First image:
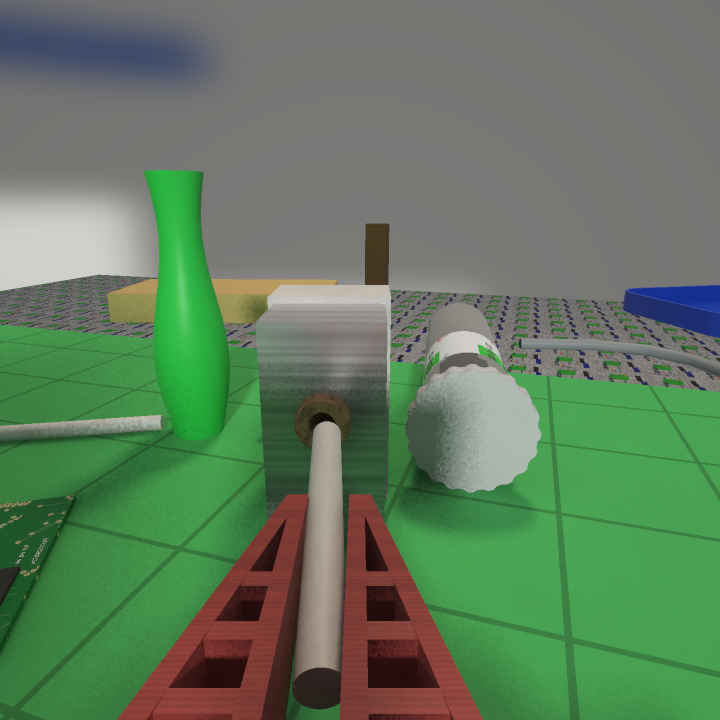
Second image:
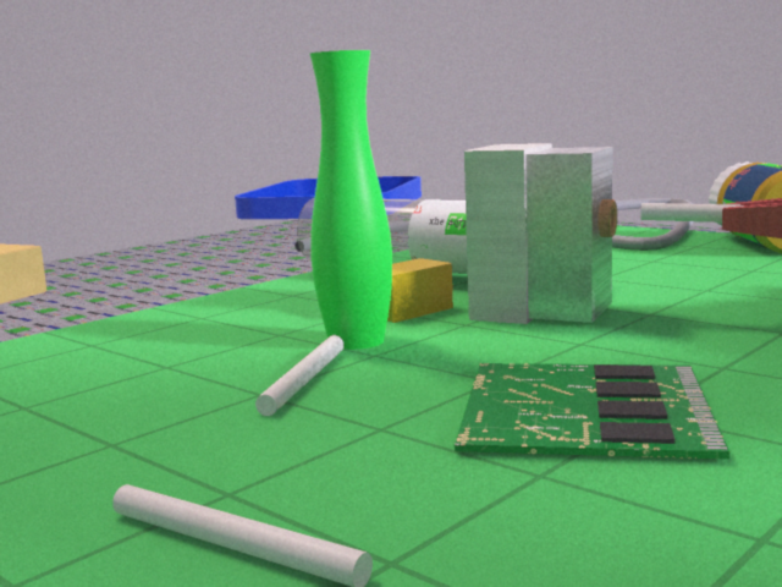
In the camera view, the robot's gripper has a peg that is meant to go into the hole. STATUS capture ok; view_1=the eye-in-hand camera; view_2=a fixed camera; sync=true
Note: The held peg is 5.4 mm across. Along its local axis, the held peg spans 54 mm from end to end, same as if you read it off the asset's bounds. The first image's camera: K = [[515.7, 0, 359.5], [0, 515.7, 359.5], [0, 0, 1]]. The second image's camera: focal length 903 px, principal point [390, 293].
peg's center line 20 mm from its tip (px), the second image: [708, 213]
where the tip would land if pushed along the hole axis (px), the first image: [330, 417]

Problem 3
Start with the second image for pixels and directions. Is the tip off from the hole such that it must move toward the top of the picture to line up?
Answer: no

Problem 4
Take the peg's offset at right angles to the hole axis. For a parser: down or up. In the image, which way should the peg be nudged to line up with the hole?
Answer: down
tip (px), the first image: [326, 434]
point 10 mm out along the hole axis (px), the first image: [317, 447]

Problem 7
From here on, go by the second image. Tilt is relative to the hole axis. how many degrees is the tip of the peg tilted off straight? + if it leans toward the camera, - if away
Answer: +4.2°
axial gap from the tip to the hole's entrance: 8.3 mm
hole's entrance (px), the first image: [321, 426]
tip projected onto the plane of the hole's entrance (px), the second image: [615, 211]
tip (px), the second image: [641, 211]
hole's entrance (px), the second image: [613, 218]

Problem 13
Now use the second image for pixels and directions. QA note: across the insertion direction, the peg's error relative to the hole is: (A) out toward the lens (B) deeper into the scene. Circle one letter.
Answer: B

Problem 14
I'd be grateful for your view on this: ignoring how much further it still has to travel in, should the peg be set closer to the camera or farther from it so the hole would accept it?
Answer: closer

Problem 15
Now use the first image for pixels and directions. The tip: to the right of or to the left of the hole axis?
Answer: right

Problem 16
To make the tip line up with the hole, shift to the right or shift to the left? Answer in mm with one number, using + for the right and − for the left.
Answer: -1.3
